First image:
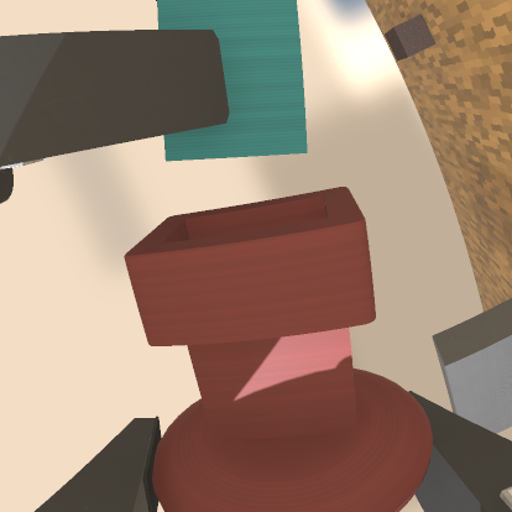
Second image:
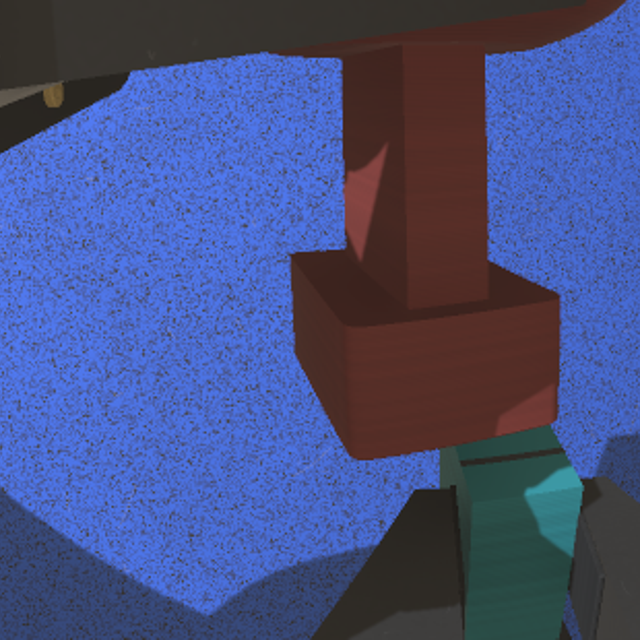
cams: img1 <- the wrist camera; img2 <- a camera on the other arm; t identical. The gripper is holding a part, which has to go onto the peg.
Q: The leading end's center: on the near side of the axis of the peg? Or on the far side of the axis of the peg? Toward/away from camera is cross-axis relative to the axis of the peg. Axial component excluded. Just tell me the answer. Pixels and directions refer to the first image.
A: Near side
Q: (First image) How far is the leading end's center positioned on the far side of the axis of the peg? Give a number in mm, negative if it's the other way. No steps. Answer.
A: -12.5
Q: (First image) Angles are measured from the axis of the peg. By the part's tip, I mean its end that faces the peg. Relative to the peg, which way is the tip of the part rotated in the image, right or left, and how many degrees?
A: Left, 8.6 degrees
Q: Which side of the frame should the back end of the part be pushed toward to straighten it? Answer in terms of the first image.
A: Left
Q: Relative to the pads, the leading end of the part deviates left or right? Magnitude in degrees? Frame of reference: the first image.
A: 8.7° left
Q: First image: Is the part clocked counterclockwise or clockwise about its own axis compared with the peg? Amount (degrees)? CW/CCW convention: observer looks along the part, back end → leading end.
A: 12.1° counterclockwise
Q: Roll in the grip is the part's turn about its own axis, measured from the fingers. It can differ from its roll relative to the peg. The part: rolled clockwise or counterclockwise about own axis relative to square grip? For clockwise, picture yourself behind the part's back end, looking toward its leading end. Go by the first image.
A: Counterclockwise
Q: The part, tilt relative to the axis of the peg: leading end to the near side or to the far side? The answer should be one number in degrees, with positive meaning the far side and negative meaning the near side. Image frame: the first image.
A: -1.0
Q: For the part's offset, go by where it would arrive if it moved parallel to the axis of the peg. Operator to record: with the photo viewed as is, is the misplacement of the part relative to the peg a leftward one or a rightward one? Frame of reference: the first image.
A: Rightward
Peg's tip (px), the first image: [234, 154]
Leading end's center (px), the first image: [247, 219]
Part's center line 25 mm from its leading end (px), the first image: [272, 349]
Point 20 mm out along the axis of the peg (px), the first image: [239, 256]
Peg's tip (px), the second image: [505, 439]
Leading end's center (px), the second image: [410, 387]
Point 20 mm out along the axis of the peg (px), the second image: [511, 313]
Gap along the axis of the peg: 9.7 mm
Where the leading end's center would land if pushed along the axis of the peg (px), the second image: [411, 444]
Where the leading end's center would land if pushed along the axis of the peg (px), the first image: [244, 159]
